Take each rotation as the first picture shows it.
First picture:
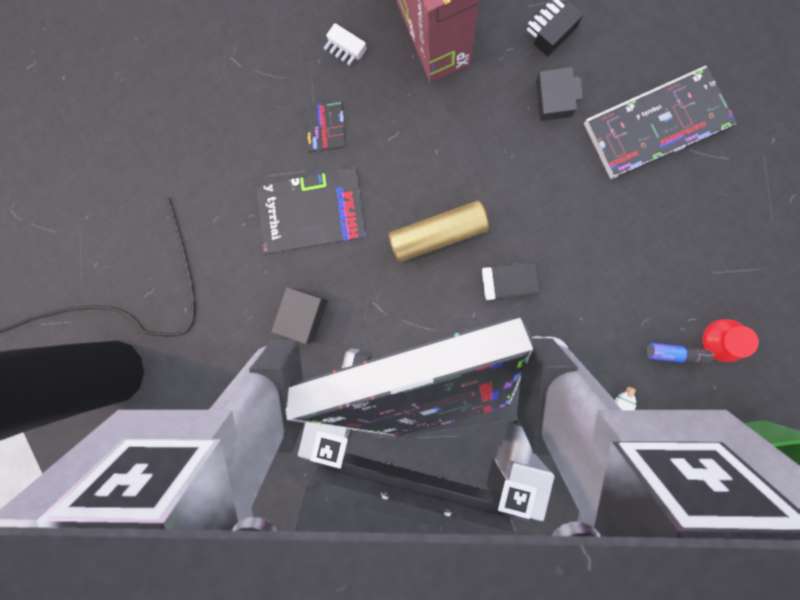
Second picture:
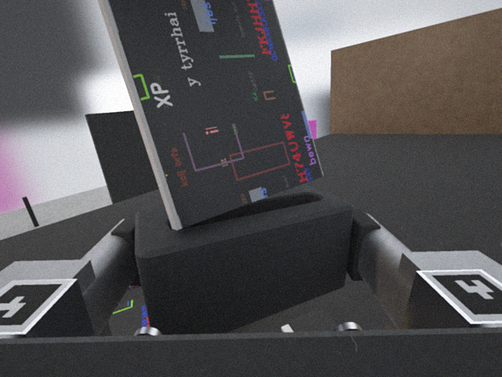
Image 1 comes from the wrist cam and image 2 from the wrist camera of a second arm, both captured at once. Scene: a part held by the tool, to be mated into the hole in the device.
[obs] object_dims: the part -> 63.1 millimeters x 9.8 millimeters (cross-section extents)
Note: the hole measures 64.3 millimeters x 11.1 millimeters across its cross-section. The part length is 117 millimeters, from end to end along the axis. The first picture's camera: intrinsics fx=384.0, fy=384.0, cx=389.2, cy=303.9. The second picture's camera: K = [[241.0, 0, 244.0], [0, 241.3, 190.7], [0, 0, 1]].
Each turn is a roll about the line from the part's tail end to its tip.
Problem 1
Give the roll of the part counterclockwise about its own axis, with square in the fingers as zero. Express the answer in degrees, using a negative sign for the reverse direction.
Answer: 14
